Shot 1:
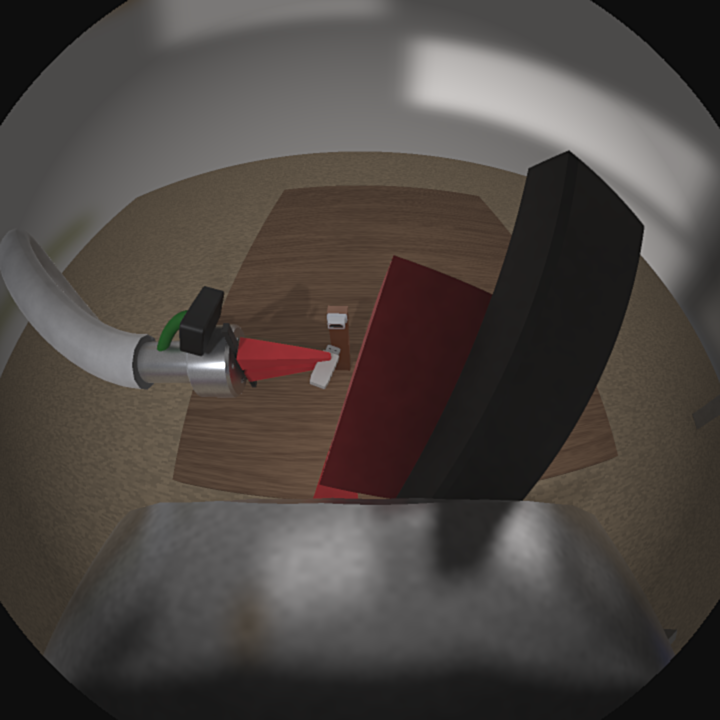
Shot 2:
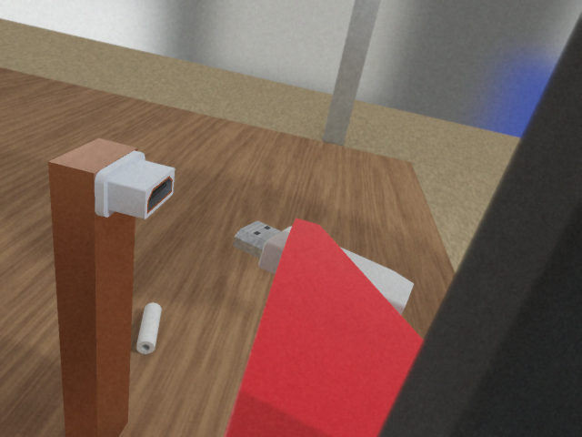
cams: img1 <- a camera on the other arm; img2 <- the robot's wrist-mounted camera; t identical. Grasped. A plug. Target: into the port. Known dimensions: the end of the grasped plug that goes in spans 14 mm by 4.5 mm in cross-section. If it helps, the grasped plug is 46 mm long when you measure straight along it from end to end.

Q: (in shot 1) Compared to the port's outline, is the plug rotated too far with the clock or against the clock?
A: with
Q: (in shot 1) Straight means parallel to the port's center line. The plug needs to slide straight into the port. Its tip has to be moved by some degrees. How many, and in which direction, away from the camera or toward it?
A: 5 degrees, away from the camera.
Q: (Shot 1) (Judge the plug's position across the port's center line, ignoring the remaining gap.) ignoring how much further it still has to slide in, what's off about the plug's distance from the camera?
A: it's too far
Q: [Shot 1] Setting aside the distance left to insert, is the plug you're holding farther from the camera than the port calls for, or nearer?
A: Farther
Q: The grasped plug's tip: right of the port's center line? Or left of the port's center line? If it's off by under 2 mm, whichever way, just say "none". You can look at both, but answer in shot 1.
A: none
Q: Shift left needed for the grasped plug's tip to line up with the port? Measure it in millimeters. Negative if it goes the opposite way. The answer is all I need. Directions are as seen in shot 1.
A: 0.8
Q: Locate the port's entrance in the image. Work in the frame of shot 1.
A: (336, 325)
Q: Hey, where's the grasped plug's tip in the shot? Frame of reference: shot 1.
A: (334, 347)
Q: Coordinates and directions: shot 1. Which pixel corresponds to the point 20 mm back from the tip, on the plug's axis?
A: (327, 363)
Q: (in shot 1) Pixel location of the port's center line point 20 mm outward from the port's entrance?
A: (334, 340)
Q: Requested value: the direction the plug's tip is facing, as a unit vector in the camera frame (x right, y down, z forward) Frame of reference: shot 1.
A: [0.31, -0.82, 0.48]
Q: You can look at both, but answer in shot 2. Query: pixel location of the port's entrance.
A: (160, 192)
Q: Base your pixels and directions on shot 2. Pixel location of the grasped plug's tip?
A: (246, 231)
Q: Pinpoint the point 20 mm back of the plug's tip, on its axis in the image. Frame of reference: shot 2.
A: (311, 261)
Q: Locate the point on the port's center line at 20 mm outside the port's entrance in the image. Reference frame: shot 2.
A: (231, 210)
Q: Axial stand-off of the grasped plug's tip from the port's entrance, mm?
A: 25.1 mm
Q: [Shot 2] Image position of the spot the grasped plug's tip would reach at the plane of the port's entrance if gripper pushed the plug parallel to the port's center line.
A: (159, 209)
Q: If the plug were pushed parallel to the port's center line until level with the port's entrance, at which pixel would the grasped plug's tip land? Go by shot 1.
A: (336, 329)
